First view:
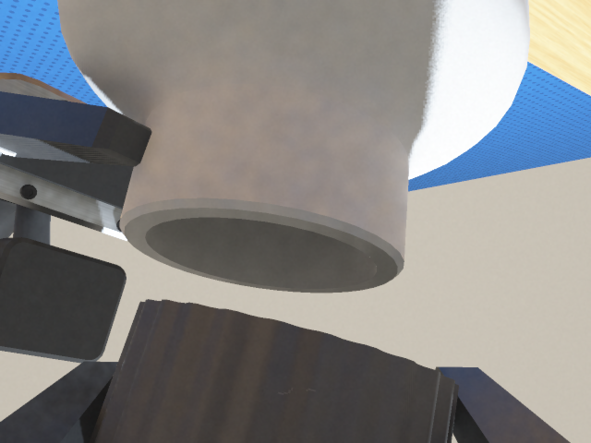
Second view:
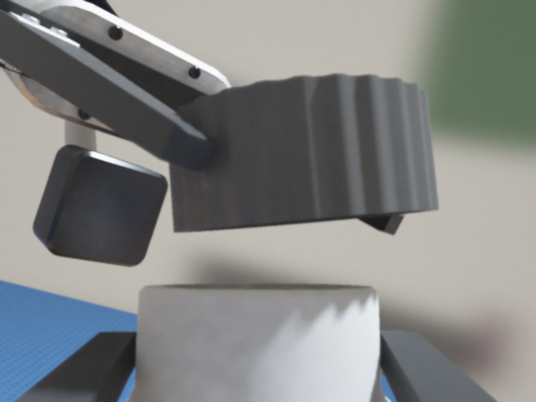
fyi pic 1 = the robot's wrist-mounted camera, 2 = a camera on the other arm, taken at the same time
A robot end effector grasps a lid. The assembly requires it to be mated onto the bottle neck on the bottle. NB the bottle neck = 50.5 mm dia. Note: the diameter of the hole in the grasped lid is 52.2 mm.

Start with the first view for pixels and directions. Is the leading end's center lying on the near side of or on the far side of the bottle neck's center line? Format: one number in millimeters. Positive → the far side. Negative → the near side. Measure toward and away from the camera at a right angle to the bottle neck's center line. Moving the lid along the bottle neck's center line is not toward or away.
5.8
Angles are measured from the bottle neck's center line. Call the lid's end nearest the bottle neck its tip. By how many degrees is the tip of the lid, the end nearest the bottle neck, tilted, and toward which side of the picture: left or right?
7° to the right
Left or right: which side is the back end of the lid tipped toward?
Left
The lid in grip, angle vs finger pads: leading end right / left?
Right
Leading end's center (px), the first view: (294, 348)
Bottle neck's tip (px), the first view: (261, 260)
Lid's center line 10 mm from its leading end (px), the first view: (280, 405)
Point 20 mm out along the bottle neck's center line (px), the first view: (243, 374)
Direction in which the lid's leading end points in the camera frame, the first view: [0.25, -0.91, 0.33]
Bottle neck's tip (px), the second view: (258, 285)
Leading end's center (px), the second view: (303, 222)
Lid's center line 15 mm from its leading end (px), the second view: (297, 156)
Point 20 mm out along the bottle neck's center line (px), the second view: (259, 195)
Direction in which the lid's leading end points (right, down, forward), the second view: [0.09, 0.99, -0.06]
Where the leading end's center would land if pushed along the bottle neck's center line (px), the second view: (304, 285)
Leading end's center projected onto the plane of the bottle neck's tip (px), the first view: (303, 274)
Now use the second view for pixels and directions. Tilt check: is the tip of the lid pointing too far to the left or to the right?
right
